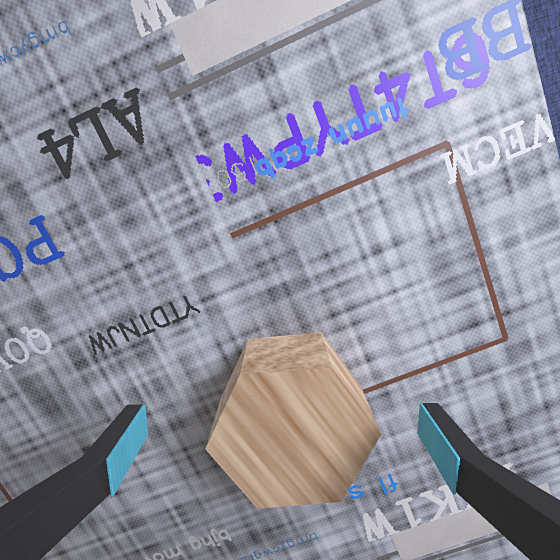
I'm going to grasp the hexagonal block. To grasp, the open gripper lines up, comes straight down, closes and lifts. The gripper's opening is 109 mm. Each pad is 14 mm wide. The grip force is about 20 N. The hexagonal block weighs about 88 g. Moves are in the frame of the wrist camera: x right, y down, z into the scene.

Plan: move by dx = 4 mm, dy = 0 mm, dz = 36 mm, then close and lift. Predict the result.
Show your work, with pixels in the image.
Open fingertips: (181, 391) and (398, 390)
Their height above the table: 11 mm
Way in: clear.
The fingers overlap it by 29 mm from their tips.
Width at the pads: 73 mm
Once gripped, the pads press on it about 10° from head-on.
Weight: about 88 g
Center of mass: (291, 414), 7 mm horizontally from the middle of where it's gripped
The pads can hold that.
Answer: It's held firmly, and lifts cleanly.

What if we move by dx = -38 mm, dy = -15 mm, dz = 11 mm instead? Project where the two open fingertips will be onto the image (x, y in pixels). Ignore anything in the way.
(68, 375) and (320, 373)

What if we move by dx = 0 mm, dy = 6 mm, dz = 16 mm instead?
(160, 418) and (404, 416)

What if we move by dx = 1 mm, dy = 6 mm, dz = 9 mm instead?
(157, 425) and (413, 423)

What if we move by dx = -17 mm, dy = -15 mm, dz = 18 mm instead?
(123, 369) and (365, 368)

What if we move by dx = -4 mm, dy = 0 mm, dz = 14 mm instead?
(150, 407) and (397, 405)

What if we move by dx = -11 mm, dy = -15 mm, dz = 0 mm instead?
(120, 381) and (391, 379)

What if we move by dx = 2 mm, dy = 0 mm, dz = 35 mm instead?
(177, 392) and (395, 391)

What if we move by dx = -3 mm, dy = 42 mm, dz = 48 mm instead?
(175, 463) and (378, 462)
